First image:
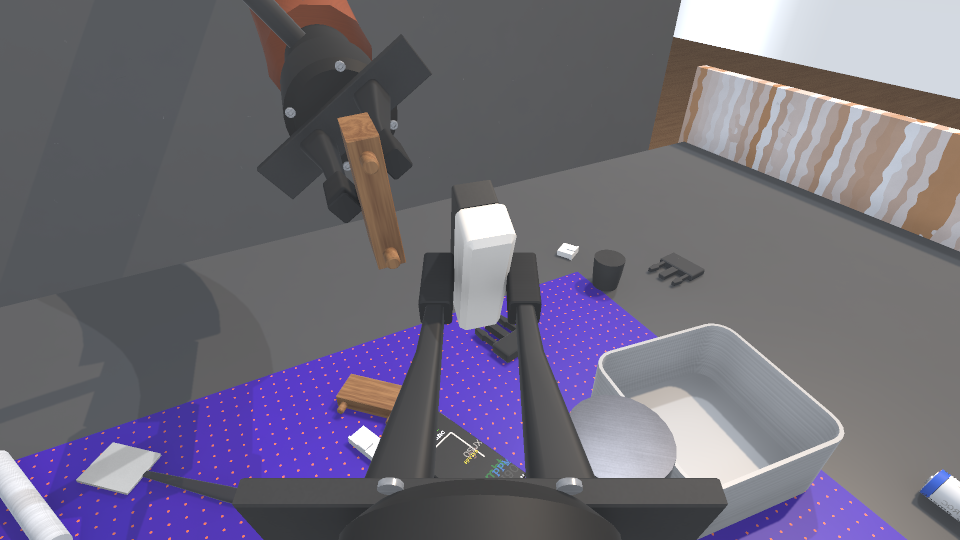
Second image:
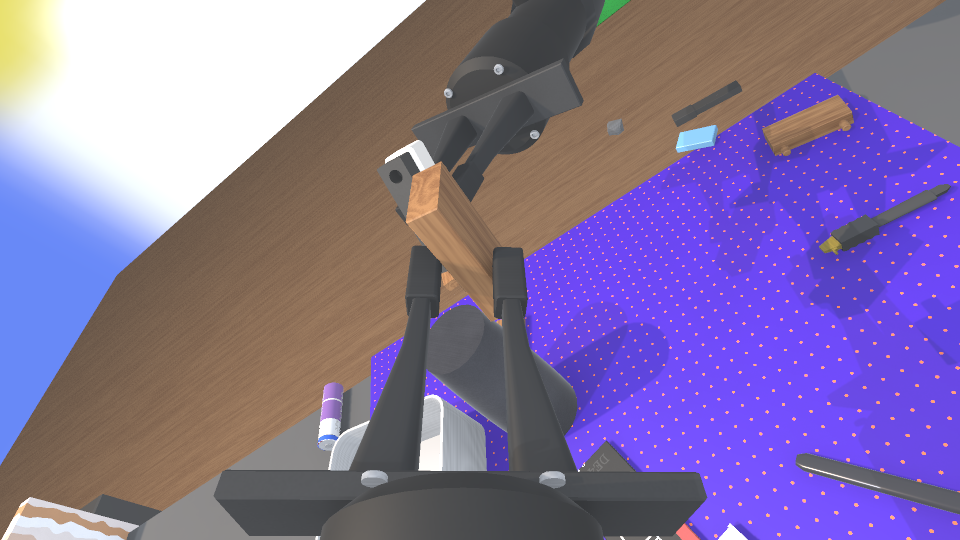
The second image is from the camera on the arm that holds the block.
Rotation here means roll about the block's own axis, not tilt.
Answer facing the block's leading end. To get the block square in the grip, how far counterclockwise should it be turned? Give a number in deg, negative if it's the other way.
30.8
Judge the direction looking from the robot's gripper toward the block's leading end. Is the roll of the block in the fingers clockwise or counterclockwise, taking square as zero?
Counterclockwise
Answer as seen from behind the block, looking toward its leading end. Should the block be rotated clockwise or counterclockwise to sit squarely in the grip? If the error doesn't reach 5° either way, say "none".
Clockwise
